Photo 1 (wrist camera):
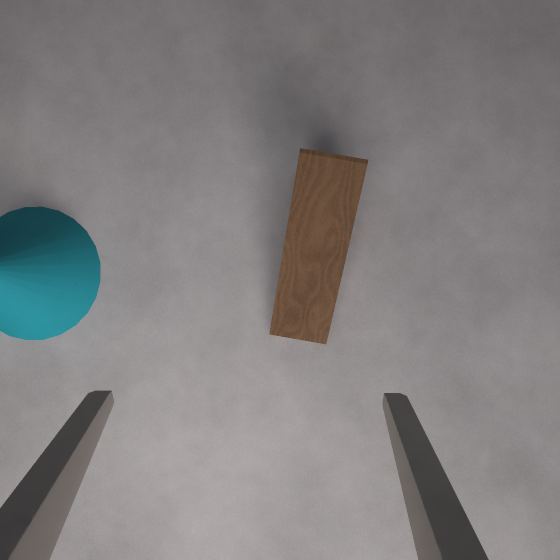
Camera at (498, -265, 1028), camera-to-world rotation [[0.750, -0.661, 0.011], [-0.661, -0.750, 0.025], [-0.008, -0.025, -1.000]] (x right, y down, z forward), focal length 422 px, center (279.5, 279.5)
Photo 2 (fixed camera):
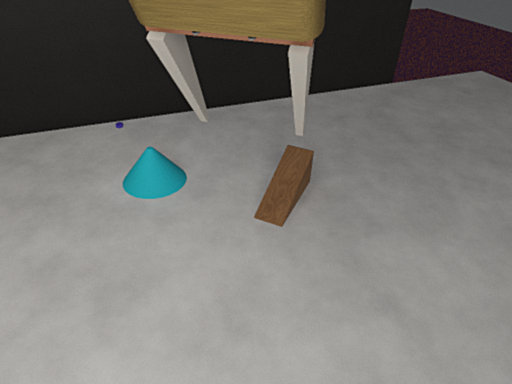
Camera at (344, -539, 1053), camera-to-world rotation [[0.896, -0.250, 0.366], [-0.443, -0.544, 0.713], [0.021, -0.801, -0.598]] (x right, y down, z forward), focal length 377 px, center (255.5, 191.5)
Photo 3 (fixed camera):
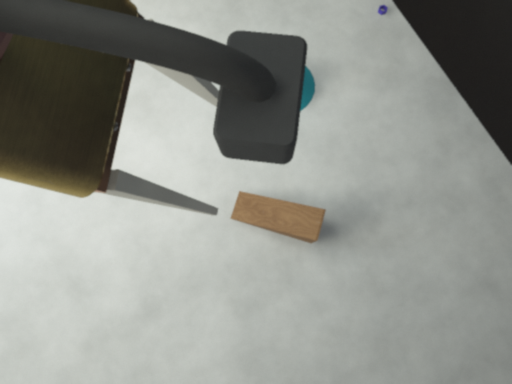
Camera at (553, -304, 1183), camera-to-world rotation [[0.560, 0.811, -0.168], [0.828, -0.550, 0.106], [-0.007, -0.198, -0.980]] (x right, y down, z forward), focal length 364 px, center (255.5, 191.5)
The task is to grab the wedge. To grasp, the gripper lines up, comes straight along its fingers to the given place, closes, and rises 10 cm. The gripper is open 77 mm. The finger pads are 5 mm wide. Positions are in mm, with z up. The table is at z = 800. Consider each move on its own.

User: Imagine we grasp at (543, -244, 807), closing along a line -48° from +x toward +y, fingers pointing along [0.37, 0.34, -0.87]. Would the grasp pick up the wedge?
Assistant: Yes

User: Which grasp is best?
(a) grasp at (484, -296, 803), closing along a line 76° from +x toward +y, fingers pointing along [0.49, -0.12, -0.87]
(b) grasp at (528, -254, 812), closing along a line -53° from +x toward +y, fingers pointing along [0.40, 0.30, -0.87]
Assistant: (b)

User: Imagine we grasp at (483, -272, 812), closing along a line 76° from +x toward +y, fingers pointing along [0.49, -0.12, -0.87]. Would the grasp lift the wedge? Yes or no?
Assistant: No

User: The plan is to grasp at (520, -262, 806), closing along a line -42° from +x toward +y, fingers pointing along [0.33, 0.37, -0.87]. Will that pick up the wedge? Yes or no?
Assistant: Yes

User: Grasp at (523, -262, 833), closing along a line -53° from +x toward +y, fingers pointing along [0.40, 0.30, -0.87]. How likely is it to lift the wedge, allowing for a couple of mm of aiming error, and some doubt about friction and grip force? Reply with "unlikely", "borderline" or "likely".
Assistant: unlikely

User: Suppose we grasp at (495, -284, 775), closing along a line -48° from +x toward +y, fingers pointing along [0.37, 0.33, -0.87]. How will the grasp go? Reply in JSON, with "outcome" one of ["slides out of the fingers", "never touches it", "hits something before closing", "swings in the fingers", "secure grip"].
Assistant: {"outcome": "hits something before closing"}

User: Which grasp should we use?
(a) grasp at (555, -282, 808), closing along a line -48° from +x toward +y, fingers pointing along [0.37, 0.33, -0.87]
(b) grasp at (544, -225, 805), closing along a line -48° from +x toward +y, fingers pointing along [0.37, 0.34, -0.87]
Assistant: (b)

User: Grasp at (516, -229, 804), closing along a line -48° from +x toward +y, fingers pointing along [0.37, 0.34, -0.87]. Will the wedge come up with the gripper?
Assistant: No.
